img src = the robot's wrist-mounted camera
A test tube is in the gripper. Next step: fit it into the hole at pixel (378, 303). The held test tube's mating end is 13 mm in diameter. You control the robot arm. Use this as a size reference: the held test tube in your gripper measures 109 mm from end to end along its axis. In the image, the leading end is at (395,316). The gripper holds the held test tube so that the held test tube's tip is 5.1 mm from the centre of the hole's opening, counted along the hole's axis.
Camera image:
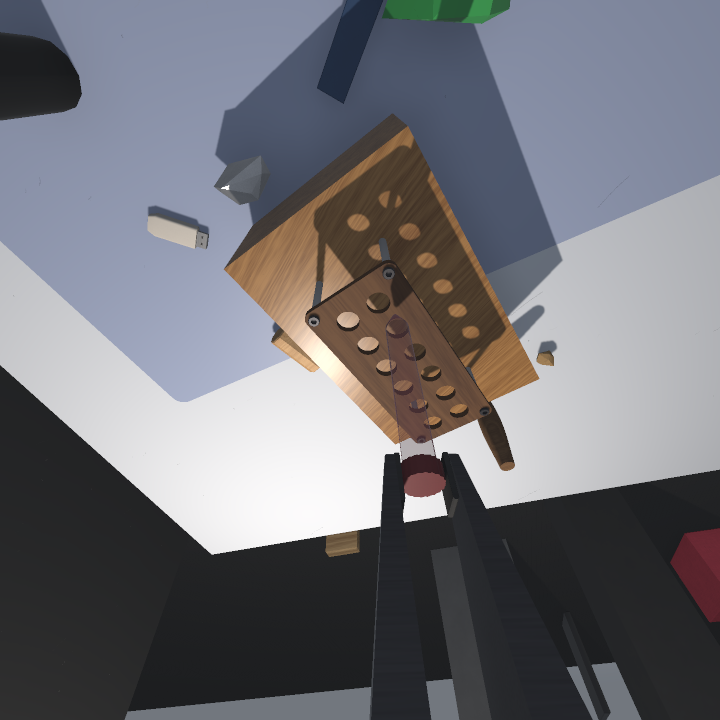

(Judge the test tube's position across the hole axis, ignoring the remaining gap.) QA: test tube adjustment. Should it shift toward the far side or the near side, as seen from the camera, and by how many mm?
Near side, 7.6 mm
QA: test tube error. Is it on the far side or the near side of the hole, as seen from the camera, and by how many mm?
Far side, 7.6 mm
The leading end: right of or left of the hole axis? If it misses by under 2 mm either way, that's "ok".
right
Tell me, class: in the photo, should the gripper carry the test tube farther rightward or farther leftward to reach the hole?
It should carry it farther leftward.
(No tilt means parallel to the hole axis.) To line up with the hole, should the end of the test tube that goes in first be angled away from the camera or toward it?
away
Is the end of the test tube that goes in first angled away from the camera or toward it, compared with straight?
toward
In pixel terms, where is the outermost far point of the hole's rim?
(380,313)
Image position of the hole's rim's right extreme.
(390,301)
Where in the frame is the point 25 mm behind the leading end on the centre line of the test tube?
(399,342)
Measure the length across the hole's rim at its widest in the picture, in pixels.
24
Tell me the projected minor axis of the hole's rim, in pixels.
21
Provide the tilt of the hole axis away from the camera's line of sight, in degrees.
29
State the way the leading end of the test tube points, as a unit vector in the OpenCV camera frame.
[-0.02, -0.64, 0.77]
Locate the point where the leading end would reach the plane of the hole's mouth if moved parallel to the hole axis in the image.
(394,312)
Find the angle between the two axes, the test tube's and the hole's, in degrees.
3
